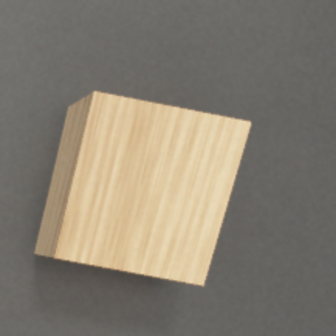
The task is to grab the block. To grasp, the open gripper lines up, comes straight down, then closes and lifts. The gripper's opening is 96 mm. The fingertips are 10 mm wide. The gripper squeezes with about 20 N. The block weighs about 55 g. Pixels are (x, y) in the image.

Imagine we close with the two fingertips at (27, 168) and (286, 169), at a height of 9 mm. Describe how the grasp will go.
It's held firmly, and lifts cleanly.
